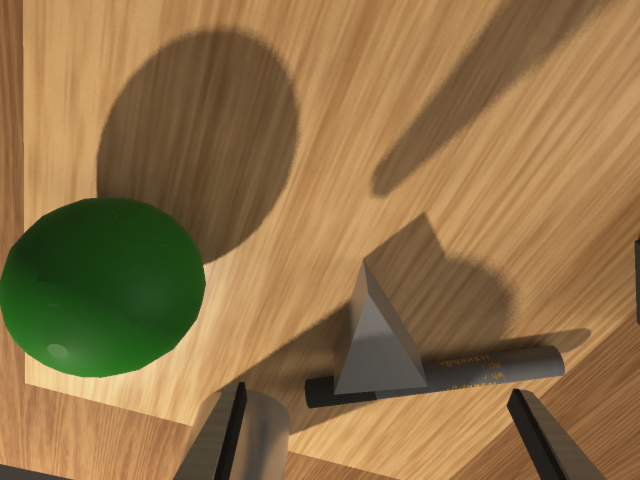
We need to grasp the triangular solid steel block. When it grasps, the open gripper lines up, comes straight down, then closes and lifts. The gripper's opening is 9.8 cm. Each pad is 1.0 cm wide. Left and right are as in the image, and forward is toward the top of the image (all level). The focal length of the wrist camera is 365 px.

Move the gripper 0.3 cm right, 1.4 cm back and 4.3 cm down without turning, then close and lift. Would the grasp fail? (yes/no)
no

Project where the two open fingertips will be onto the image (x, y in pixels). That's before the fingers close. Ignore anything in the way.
(271, 334) and (470, 338)

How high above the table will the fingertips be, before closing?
1.8 cm

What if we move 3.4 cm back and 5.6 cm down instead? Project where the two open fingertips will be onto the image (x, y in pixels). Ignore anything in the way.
(272, 344) and (450, 348)

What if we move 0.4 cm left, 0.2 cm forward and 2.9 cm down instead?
(250, 331) and (472, 335)

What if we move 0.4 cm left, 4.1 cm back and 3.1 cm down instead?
(259, 391) and (454, 396)

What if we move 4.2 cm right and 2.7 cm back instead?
(354, 435) and (596, 442)
